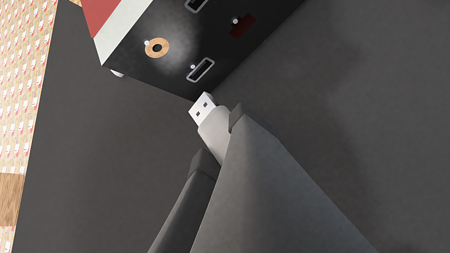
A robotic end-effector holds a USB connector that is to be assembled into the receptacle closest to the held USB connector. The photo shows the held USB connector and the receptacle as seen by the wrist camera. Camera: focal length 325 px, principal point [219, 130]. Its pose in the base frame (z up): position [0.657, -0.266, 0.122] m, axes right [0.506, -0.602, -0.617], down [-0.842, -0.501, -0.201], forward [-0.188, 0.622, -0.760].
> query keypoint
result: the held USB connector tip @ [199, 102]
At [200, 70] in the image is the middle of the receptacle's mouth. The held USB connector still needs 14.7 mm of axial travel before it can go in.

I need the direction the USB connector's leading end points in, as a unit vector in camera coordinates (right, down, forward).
[-0.49, -0.65, 0.58]

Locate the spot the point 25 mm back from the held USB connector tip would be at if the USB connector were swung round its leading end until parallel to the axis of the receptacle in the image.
[220, 147]

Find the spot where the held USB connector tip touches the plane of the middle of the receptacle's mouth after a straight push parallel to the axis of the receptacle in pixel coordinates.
[188, 80]

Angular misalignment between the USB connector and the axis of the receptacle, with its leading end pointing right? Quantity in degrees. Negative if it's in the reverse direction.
-8

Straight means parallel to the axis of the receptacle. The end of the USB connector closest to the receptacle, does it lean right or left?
It leans left.

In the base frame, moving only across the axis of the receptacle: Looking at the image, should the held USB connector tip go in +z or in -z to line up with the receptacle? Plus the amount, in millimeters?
-z, 1 mm

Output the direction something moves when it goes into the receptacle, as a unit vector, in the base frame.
[0.35, 0.94, 0.00]

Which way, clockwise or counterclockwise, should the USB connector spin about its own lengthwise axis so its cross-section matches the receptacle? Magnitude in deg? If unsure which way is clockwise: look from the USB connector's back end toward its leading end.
0 degrees

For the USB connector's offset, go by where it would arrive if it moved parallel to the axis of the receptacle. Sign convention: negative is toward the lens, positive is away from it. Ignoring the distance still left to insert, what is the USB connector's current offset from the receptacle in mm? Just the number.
2

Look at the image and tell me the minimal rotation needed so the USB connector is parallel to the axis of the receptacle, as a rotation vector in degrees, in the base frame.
[0, 0, -9]

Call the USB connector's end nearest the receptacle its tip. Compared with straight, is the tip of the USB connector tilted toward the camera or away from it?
The tip is tilted 5° away from the camera.
